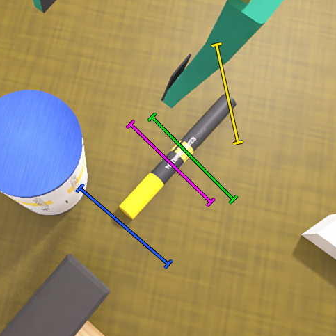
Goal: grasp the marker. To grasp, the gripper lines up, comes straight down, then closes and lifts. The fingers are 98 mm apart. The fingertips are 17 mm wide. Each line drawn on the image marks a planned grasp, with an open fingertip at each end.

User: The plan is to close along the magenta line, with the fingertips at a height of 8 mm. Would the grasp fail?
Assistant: No.
